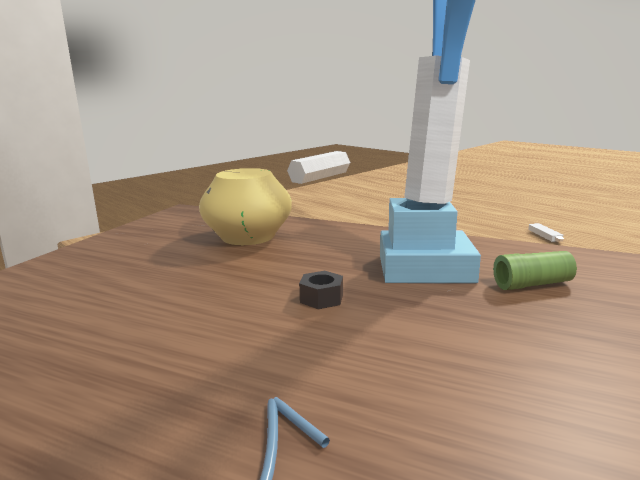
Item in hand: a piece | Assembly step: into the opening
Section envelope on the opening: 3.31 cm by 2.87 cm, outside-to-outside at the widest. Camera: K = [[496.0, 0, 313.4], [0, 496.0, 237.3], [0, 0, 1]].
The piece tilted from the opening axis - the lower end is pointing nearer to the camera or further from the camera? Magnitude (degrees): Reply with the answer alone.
Nearer, 5 deg
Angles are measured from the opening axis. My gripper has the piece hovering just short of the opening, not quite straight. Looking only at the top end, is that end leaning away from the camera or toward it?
Away from the camera.
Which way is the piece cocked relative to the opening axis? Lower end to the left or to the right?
Left
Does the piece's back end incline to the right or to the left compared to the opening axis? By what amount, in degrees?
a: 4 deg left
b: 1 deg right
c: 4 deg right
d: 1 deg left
c
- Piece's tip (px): (428, 199)
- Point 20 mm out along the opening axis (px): (422, 175)
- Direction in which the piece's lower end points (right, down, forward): [-0.06, 0.97, 0.25]
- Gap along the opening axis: 3.4 mm
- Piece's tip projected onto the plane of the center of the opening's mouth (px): (427, 204)
